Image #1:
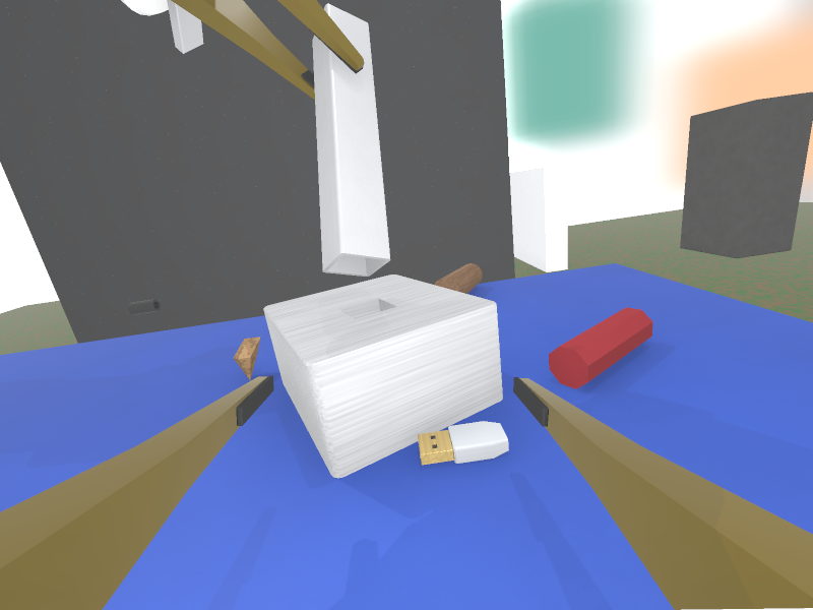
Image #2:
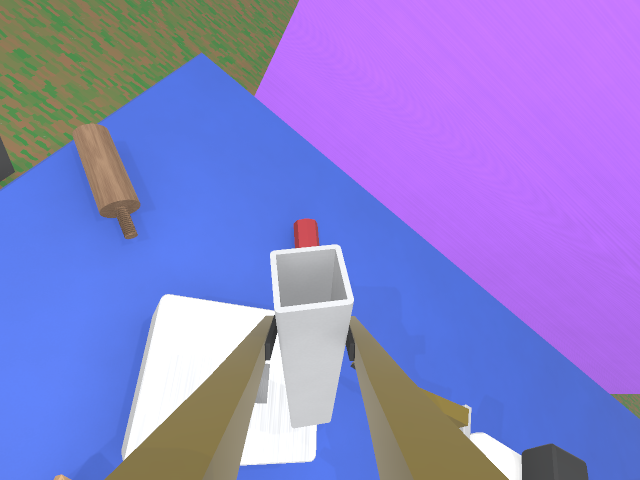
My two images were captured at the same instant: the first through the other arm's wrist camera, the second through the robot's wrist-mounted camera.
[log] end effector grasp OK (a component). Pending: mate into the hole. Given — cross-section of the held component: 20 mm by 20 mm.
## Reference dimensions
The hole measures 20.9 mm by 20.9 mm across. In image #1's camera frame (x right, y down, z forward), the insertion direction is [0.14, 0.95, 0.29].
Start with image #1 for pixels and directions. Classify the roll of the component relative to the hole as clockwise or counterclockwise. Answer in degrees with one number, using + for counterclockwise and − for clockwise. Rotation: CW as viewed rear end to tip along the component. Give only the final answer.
6

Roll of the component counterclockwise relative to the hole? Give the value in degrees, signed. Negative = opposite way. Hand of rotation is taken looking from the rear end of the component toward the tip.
6

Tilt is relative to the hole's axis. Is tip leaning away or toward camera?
toward

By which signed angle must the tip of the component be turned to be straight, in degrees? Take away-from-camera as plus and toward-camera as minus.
+31°

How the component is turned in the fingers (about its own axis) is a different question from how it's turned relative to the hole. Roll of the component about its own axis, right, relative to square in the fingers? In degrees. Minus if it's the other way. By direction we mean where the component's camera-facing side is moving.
8

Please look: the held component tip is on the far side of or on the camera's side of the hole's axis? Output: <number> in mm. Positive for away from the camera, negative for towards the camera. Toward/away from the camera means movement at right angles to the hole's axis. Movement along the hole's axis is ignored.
-26.1

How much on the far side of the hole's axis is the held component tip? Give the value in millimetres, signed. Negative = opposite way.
-26.1

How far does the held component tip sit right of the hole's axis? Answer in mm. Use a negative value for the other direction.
-1.5

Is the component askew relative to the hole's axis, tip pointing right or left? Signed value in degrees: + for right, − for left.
-6

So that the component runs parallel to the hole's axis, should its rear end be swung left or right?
Left
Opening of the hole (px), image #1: (367, 307)
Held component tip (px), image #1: (356, 265)
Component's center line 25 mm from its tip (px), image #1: (352, 206)
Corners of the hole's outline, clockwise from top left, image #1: (338, 309), (378, 298), (397, 306), (354, 319)
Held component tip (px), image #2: (308, 404)
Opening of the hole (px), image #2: (250, 382)
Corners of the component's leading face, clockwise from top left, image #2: (287, 387), (324, 382), (331, 422), (291, 428)
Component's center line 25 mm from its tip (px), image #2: (309, 387)
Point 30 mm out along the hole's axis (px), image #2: (270, 379)
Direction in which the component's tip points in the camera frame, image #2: [-0.03, 0.65, 0.76]
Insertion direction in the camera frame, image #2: [-0.49, 0.35, 0.80]
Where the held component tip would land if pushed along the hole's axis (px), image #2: (289, 404)
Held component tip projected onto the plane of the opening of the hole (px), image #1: (367, 326)

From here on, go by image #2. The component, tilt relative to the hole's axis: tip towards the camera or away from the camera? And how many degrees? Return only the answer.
27 degrees away

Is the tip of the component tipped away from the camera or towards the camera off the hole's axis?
Away

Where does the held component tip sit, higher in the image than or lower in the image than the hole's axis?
Lower

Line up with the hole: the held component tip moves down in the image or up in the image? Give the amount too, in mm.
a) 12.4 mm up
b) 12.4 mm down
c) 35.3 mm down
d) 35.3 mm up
a
